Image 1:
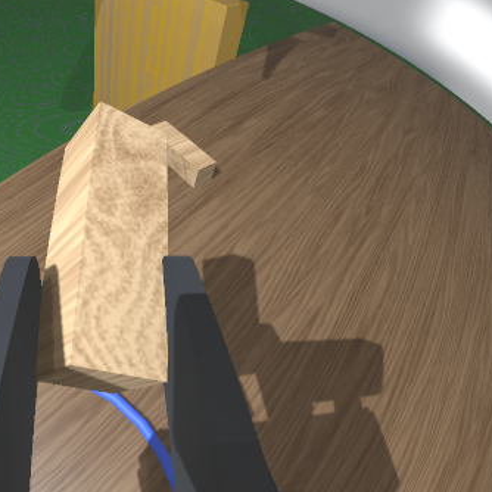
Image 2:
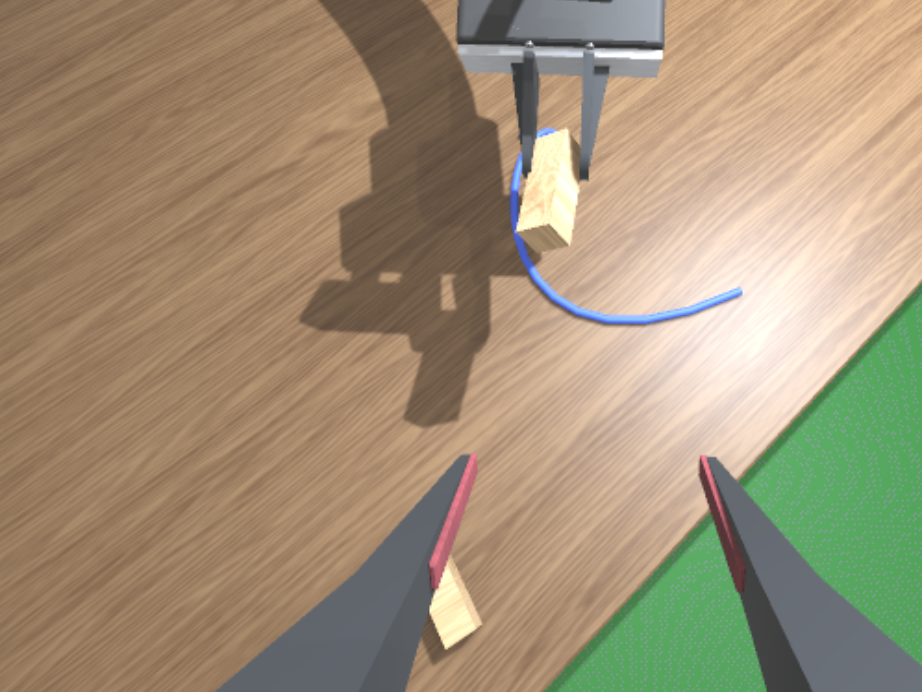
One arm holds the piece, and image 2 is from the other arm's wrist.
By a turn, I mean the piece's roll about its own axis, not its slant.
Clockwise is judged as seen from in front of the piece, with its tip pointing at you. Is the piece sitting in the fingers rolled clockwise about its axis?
No
